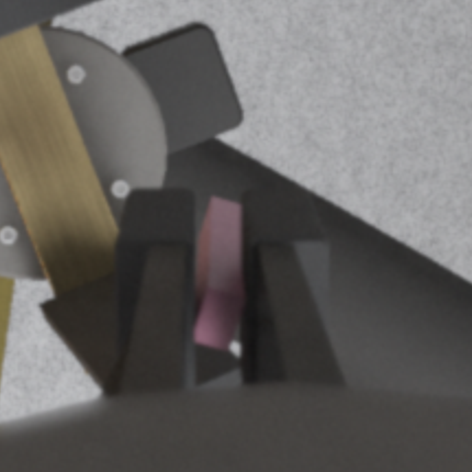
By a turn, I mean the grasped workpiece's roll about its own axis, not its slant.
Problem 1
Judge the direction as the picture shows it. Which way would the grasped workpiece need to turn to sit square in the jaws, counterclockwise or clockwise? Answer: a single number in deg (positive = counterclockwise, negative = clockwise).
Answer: 16

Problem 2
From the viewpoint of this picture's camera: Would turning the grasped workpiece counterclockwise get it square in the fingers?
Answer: yes

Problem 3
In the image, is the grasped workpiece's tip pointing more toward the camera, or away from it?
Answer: away
